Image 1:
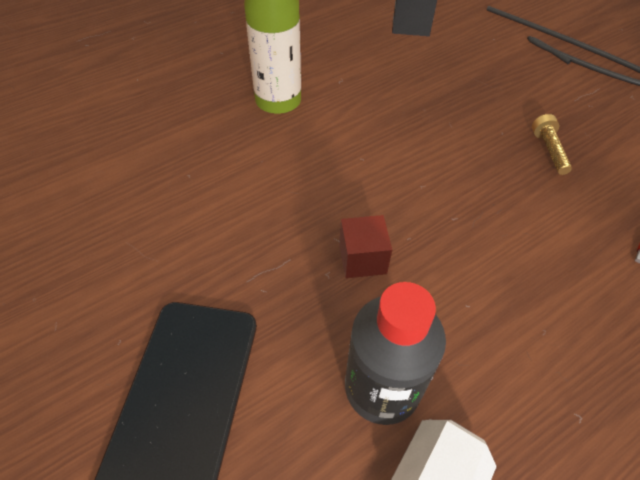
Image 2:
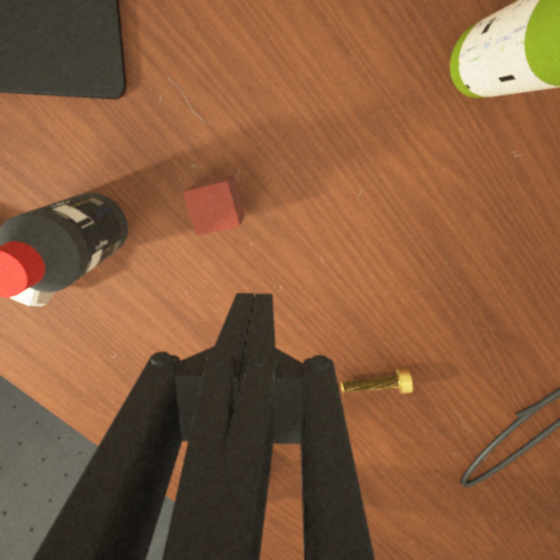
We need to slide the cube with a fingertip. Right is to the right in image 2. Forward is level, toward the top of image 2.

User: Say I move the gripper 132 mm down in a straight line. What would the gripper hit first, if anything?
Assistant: Nothing
